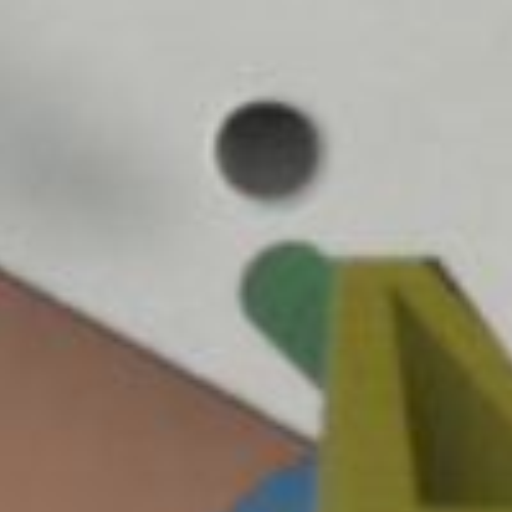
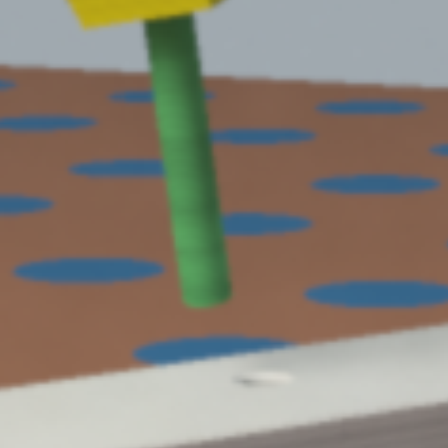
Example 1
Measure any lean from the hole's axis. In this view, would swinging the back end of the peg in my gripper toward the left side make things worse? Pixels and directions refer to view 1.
No
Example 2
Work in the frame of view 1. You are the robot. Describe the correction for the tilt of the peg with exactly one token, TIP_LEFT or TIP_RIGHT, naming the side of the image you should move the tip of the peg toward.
TIP_RIGHT
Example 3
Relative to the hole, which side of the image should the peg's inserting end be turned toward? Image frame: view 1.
Right
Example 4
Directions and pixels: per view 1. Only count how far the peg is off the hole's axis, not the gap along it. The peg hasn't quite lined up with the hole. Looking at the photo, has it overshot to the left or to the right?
It has overshot to the right.
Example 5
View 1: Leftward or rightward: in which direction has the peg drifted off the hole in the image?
Rightward
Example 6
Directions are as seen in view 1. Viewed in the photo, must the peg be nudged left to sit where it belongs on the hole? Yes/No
Yes
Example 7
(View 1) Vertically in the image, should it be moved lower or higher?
Higher
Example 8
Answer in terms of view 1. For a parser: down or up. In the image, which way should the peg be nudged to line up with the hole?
up
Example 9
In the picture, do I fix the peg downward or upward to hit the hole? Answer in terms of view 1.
Fix it upward in the picture.
